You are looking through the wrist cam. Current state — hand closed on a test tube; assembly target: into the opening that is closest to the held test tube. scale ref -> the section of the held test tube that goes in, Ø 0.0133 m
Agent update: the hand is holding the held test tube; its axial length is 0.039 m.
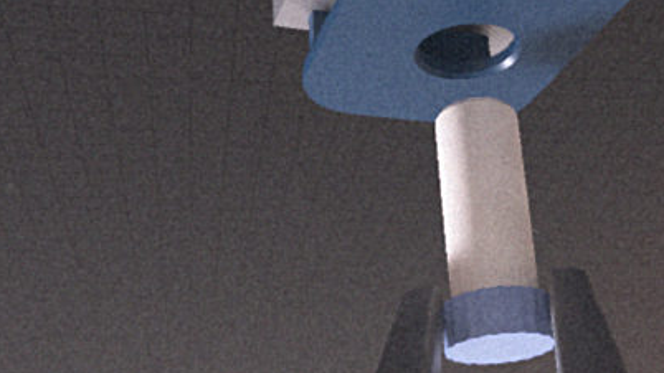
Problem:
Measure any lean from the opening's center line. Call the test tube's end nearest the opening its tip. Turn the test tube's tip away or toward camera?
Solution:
toward
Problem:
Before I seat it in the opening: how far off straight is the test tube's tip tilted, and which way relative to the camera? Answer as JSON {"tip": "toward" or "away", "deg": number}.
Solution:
{"tip": "away", "deg": 2}
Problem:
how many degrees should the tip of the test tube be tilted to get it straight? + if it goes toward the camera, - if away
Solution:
+2°
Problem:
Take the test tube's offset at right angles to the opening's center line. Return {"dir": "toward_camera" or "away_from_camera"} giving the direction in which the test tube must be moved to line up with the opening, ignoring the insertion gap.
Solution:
{"dir": "toward_camera"}
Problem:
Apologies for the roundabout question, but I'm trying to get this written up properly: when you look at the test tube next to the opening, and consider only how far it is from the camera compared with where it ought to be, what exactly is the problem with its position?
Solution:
It's too far from the camera
